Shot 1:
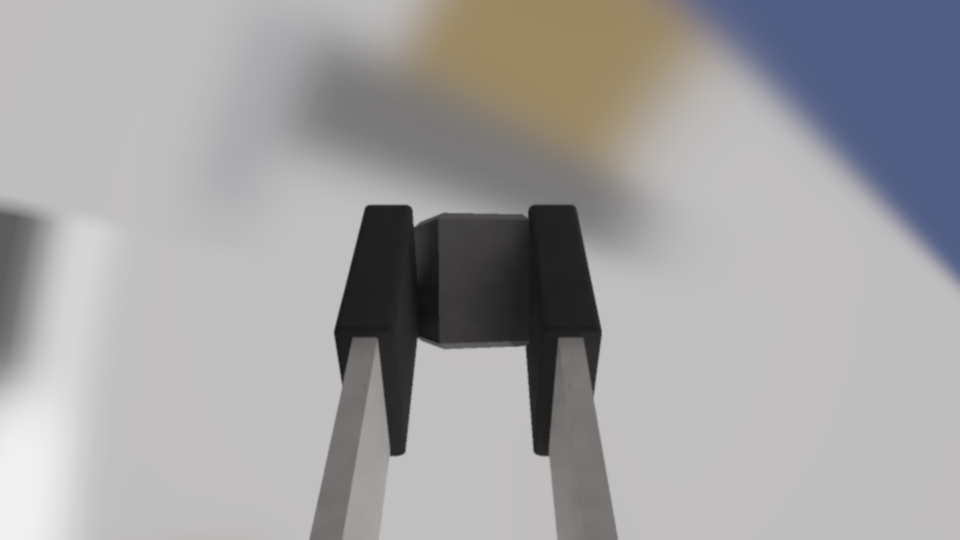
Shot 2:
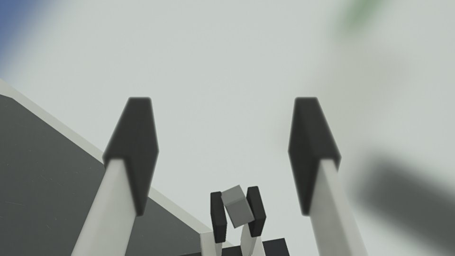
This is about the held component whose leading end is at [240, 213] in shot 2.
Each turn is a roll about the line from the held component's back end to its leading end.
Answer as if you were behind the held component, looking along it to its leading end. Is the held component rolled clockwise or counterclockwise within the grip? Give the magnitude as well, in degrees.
clockwise, 17°
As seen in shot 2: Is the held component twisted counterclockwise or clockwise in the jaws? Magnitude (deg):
counterclockwise, 17°
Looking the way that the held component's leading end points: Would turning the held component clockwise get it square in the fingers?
no
